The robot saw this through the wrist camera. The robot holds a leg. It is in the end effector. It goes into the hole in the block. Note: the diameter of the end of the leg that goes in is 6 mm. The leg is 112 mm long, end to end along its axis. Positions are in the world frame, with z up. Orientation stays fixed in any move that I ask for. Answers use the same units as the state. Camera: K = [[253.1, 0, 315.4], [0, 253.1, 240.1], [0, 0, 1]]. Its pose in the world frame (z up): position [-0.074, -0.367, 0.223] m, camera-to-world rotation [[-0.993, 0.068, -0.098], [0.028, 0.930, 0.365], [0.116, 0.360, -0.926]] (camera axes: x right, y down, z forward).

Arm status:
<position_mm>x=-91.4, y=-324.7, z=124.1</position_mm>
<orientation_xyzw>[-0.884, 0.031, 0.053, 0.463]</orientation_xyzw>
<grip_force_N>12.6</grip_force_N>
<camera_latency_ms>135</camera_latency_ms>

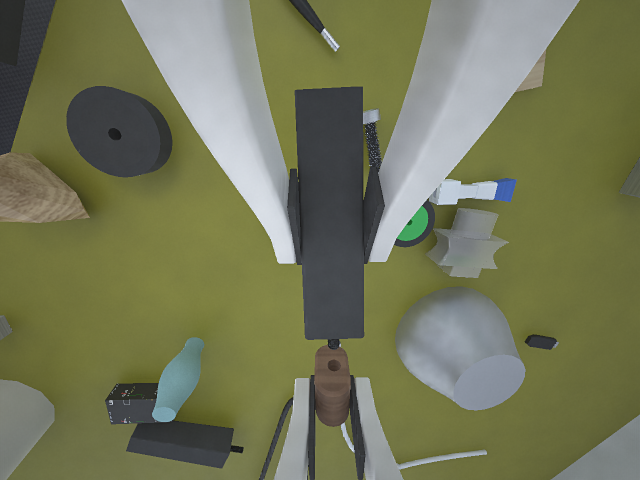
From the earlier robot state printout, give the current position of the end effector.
x=-91.4, y=-324.7, z=124.1
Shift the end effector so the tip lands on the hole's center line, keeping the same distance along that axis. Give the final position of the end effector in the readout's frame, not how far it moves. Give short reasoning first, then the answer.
Now at x=-91.4, y=-324.7, z=124.1
Move by x=0.3, y=0.2, z=3.1
x: -91.4 + 0.3 = -91.1
y: -324.7 + 0.2 = -324.5
z: 124.1 + 3.1 = 127.2
Final answer: x=-91.1, y=-324.5, z=127.2
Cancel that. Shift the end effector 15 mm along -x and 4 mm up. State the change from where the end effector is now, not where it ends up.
x=-15.0, y=0.0, z=4.0
